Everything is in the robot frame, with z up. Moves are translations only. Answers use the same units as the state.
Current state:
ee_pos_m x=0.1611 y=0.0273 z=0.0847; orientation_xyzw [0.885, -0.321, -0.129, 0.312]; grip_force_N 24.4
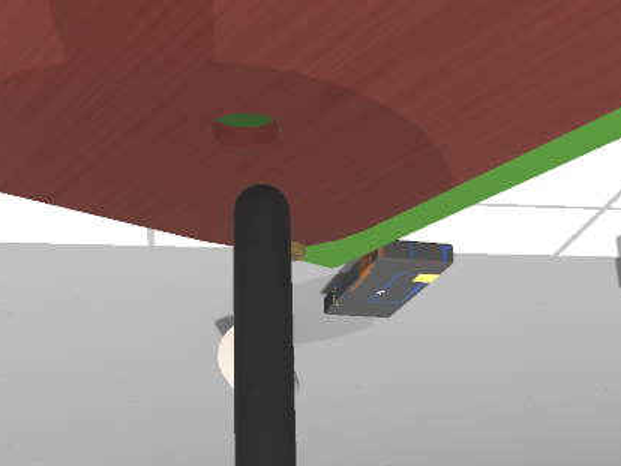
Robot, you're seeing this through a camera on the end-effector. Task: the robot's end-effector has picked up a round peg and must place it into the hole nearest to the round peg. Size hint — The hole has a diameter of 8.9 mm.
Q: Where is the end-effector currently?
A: x=0.1611 y=0.0273 z=0.0847

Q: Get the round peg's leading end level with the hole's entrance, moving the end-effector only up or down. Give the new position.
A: x=0.1611 y=0.0273 z=0.0786
